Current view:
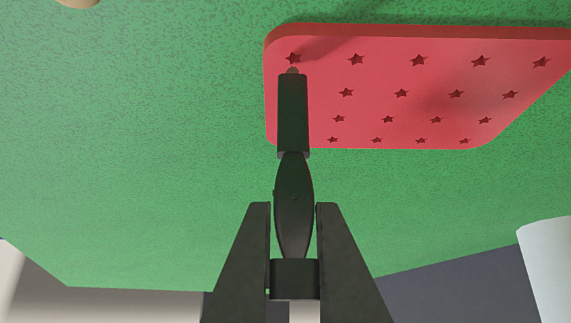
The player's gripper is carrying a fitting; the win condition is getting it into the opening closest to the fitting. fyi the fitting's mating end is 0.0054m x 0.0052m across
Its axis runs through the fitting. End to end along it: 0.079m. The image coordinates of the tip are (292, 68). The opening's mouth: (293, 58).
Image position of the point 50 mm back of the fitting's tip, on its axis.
(293, 196)

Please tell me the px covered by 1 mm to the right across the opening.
2.8

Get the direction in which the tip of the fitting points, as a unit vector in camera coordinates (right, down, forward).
[0.00, -0.89, 0.45]

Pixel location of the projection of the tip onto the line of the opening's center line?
(294, 62)

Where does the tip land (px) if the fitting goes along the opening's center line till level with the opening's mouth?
(292, 63)

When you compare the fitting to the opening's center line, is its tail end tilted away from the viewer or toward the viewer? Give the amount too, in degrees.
0 degrees

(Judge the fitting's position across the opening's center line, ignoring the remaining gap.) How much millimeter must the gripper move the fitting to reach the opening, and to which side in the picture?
0.7 mm to the right

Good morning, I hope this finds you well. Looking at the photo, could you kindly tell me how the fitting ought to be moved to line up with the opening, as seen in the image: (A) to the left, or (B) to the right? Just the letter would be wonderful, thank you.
B

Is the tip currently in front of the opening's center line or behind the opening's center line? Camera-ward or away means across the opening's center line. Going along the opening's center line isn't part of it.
behind

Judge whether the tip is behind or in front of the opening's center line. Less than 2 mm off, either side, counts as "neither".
behind
